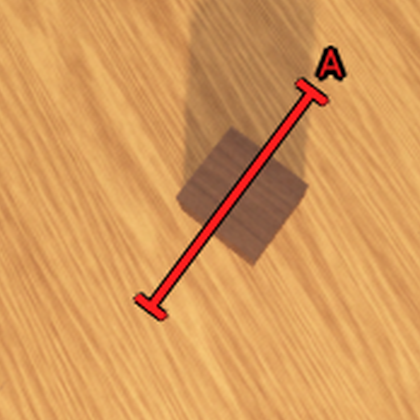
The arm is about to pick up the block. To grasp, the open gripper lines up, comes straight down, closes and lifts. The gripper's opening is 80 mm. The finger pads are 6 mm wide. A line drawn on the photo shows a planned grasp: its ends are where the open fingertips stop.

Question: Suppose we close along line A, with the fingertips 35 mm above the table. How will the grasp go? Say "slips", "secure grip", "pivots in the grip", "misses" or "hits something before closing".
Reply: misses
